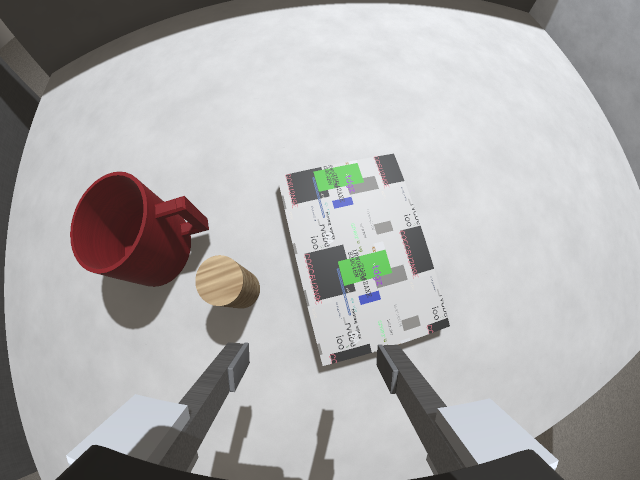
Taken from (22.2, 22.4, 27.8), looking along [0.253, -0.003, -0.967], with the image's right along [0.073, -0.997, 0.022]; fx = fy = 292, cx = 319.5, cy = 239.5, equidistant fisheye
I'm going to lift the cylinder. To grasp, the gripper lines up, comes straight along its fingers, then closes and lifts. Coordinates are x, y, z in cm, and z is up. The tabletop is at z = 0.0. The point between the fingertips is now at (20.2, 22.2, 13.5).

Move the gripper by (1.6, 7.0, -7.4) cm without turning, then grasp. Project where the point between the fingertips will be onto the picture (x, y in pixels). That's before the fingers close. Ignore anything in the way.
(222, 311)

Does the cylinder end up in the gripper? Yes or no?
No

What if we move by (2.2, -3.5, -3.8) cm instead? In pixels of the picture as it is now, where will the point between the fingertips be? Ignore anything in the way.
(372, 314)

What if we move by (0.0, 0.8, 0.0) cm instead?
(297, 354)

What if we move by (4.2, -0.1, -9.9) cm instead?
(318, 288)

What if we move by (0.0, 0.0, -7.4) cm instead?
(313, 341)

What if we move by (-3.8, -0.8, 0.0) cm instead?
(324, 428)

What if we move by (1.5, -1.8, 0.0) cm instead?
(352, 327)

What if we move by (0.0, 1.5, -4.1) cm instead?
(289, 343)

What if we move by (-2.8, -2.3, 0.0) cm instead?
(355, 410)
